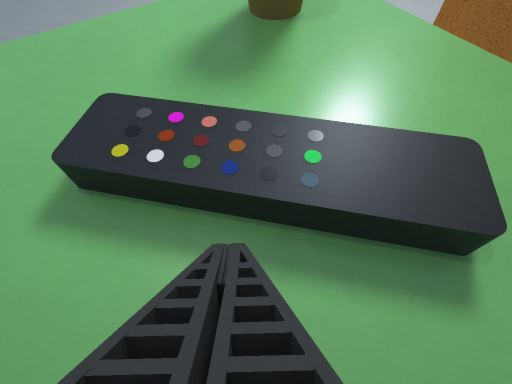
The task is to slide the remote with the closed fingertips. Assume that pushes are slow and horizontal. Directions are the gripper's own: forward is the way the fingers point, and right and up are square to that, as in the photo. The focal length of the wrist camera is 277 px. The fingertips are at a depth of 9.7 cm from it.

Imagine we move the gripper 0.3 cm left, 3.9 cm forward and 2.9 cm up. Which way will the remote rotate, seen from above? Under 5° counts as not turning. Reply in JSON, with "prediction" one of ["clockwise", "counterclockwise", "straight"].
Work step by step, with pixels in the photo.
The push goes from (229, 259) to (226, 154).
In the photo, it goes mostly up.
The center of mass is at (264, 164).
The push's line passes left of the center of mass.
Pushing up, left of the center of mass, turns it clockwise.
Answer: {"prediction": "clockwise"}
